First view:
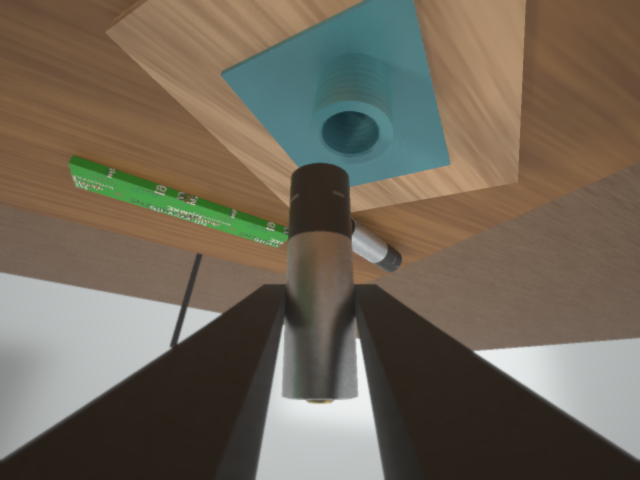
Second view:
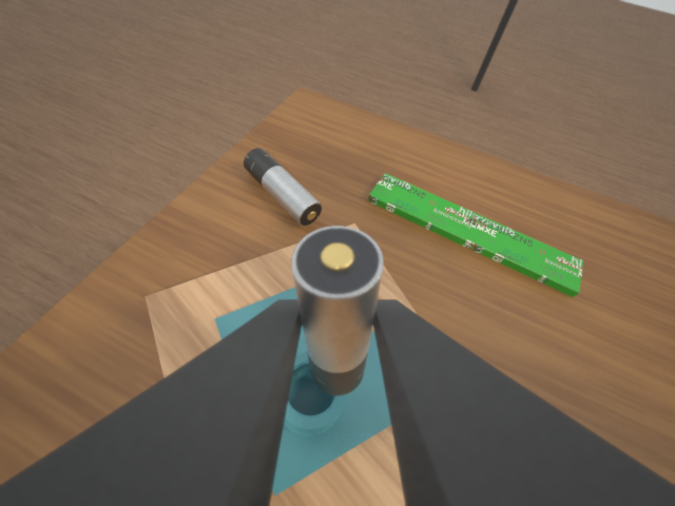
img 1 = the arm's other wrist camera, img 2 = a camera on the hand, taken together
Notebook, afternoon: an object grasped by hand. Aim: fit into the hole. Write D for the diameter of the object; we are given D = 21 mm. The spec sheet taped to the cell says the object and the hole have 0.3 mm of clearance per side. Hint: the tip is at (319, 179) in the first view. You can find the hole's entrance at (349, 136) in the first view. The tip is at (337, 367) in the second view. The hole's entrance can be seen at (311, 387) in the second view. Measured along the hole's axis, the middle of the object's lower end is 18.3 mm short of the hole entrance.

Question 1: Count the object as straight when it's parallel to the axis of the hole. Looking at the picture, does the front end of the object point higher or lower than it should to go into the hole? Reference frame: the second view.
lower
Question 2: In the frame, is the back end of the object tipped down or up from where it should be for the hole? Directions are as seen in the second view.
up
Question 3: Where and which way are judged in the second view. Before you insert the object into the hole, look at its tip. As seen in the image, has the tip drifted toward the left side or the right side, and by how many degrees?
The right side, 6 degrees
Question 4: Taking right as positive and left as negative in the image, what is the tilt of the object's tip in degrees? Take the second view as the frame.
6°
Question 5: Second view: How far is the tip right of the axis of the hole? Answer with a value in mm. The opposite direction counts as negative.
9.4
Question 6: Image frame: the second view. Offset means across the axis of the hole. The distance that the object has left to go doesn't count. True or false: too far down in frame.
False
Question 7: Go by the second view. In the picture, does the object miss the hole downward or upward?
It misses upward in the picture.
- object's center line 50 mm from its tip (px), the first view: (319, 322)
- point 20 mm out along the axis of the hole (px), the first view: (346, 179)
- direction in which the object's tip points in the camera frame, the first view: [0.00, -0.93, 0.38]
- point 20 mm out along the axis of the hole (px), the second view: (313, 375)
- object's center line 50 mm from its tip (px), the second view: (337, 303)
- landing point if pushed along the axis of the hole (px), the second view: (333, 380)
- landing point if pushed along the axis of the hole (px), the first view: (324, 140)
